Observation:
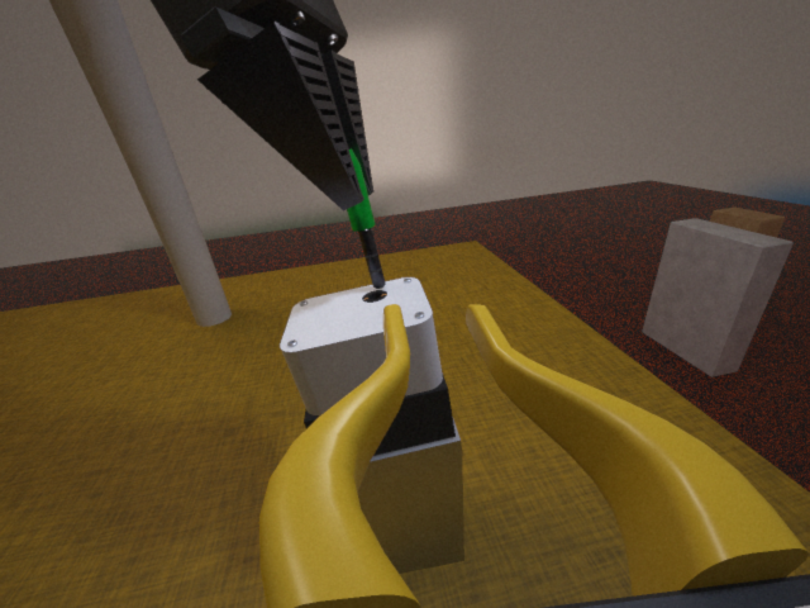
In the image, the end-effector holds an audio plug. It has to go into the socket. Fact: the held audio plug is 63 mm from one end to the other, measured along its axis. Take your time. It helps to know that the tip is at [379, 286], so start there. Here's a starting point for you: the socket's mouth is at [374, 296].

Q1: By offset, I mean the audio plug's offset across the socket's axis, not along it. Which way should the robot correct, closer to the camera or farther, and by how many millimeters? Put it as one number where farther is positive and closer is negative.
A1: -7.4 mm
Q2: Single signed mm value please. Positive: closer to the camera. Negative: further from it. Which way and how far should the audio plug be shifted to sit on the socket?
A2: 7.4
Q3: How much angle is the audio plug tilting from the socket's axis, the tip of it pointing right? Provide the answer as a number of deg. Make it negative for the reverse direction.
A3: +1.6
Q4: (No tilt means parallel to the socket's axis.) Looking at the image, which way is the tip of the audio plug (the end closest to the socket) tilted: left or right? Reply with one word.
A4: right
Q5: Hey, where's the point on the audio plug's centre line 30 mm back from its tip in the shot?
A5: [363, 227]
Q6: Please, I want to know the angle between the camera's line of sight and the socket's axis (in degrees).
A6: 64.6°
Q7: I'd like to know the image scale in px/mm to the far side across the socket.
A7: 0.9
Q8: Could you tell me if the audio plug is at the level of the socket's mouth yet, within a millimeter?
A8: yes
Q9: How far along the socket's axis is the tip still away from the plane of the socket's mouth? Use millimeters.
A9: 0.8 mm
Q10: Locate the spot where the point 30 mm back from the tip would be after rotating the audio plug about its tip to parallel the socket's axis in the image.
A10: [365, 227]
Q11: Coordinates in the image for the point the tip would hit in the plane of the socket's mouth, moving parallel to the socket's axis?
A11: [380, 288]
